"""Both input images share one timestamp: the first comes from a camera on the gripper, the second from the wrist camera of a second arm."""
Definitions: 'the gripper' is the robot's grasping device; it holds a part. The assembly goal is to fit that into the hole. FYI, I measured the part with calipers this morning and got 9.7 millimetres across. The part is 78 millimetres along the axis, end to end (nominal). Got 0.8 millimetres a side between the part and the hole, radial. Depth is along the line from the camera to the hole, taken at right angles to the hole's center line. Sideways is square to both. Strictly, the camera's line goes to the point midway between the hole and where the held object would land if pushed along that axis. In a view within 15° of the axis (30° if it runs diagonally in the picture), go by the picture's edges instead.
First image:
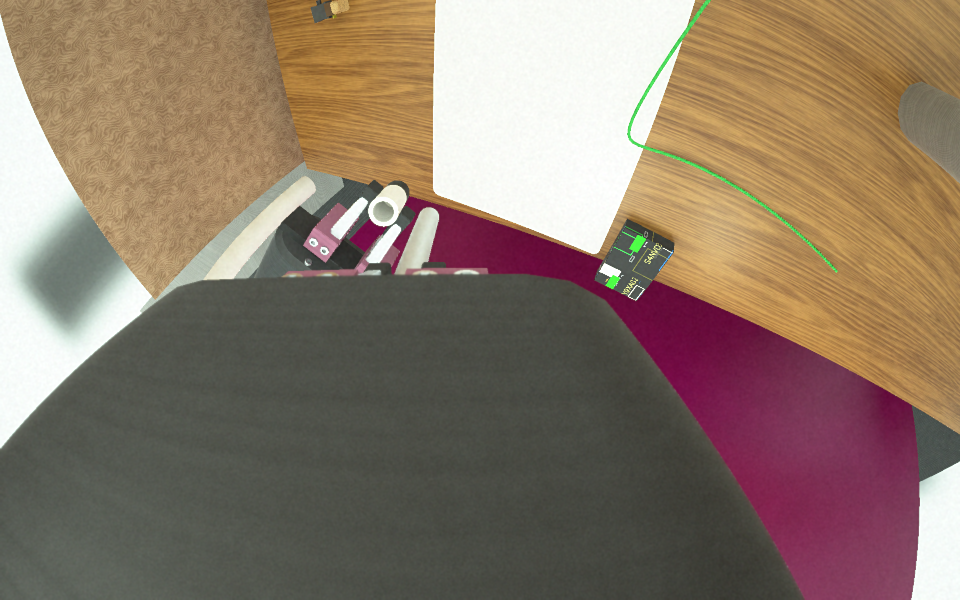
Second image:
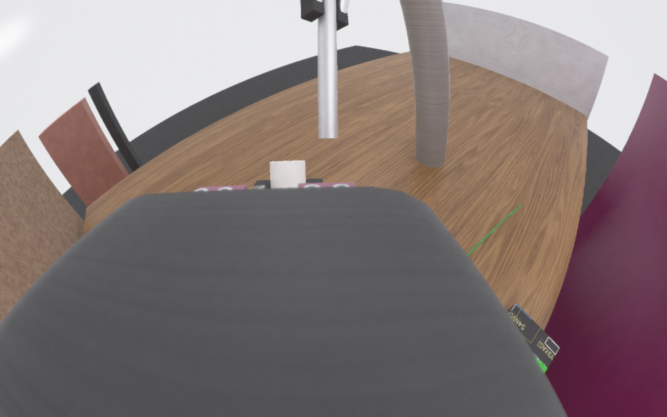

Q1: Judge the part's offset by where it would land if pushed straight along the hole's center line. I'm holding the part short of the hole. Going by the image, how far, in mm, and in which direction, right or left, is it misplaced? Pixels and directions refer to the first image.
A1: 21.5 mm, right

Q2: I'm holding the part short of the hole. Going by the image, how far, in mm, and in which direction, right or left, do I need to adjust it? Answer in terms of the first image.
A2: 21.5 mm, left

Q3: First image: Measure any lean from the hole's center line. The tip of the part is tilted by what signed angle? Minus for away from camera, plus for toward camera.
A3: +3°
